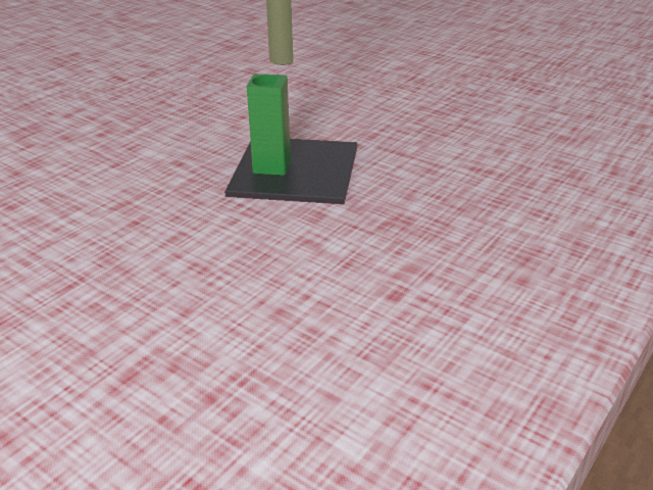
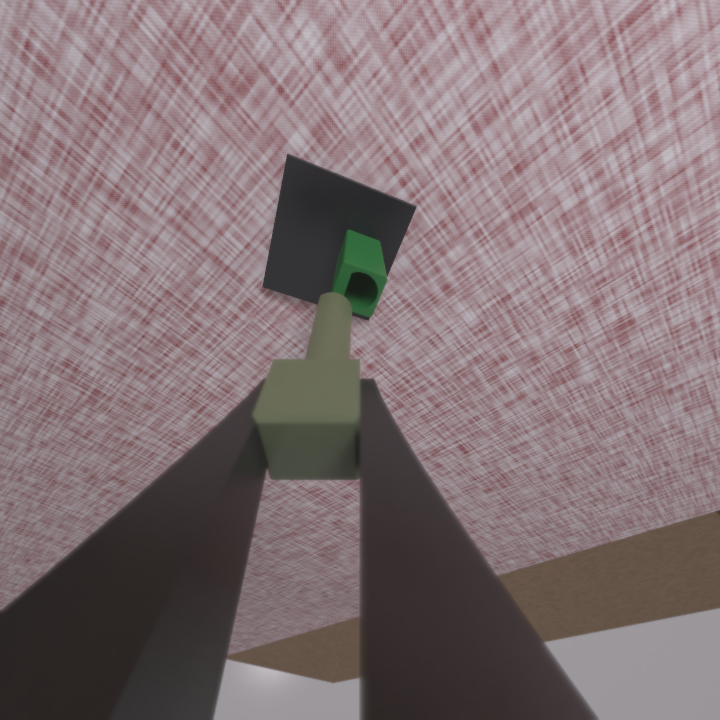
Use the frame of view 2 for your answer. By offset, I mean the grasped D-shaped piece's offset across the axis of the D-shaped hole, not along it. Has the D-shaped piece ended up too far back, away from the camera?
Yes
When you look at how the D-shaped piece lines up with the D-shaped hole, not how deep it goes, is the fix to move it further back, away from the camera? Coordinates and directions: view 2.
No
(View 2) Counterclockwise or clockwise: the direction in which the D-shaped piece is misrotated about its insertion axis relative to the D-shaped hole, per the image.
counterclockwise
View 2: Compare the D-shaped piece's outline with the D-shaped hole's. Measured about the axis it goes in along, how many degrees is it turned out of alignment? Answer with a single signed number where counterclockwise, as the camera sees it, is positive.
+19.7 degrees
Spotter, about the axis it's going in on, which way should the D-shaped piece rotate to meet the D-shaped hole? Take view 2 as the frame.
Clockwise
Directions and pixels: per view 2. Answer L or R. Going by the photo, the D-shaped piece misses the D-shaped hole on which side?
L
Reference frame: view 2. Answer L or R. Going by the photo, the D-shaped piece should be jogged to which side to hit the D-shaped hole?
R
